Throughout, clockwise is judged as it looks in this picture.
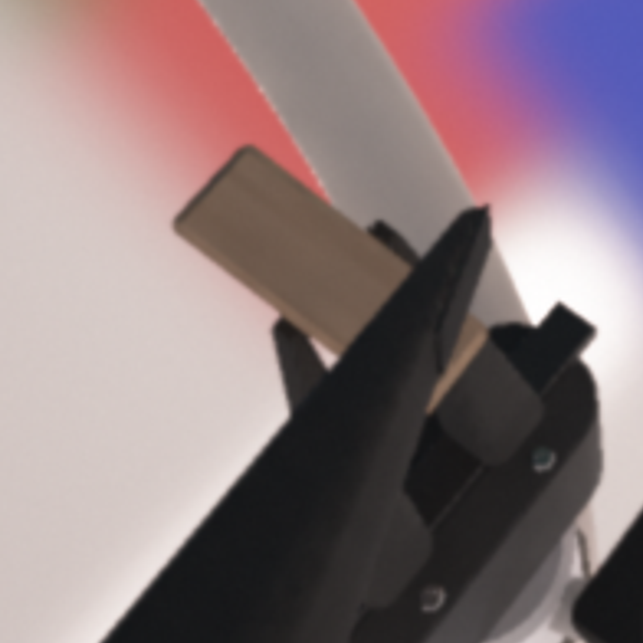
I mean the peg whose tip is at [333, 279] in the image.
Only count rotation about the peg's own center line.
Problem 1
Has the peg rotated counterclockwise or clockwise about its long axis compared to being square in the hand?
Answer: counterclockwise

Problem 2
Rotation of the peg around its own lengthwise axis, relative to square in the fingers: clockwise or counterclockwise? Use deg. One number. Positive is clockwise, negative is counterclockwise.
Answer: -4

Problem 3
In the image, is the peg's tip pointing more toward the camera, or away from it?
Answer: toward
